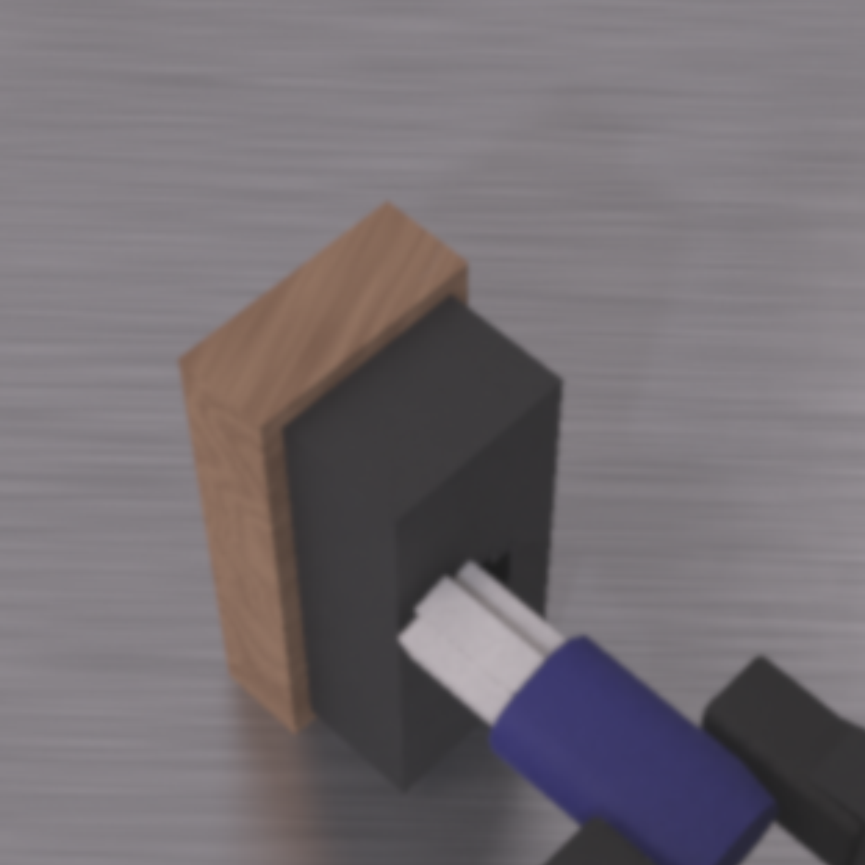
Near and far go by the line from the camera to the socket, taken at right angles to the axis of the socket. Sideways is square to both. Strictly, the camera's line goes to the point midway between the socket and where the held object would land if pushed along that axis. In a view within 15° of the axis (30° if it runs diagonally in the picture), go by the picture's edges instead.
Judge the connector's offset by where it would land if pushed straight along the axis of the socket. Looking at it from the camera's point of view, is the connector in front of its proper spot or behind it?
front
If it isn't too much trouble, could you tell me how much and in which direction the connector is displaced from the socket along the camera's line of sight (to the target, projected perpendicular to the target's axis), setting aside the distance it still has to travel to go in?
7.8 mm toward the camera
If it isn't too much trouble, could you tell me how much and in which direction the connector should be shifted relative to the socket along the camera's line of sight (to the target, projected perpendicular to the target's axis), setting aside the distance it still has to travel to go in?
7.8 mm away from the camera
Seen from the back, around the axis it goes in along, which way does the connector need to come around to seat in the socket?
Clockwise
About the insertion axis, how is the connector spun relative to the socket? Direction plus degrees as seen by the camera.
CCW 17°
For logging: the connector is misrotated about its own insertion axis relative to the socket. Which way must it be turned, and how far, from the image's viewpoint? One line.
clockwise 17 degrees
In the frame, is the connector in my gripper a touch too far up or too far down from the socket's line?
down
